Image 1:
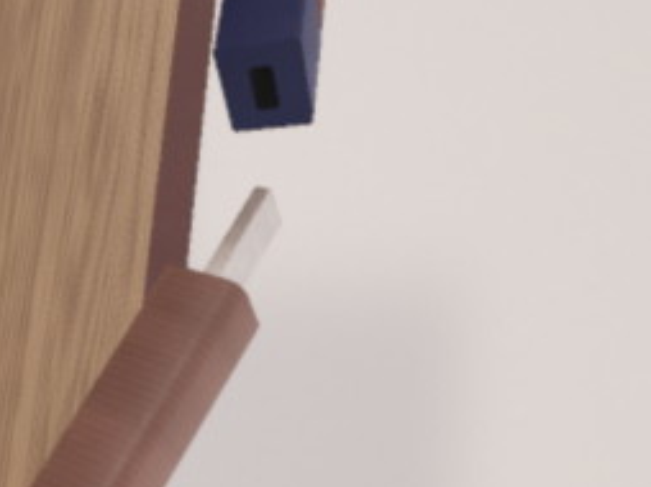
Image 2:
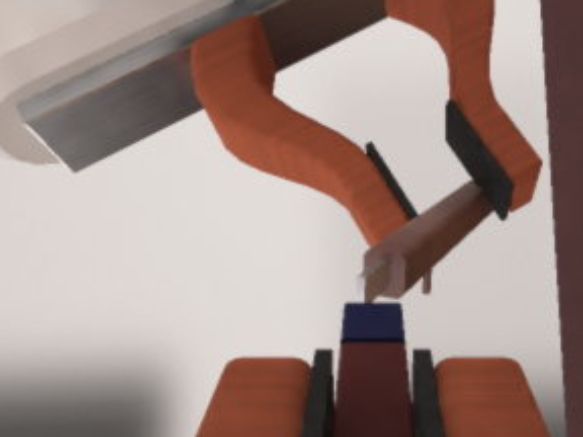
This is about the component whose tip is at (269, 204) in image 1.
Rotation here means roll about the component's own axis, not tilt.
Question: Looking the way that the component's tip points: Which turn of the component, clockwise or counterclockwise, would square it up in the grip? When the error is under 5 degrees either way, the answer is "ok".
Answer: Clockwise
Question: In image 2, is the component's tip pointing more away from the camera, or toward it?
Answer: Toward
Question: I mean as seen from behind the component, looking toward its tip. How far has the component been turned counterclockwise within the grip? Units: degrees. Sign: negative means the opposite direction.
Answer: 34
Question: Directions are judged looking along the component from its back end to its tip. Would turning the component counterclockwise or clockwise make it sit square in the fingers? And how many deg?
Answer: Clockwise, 34 degrees
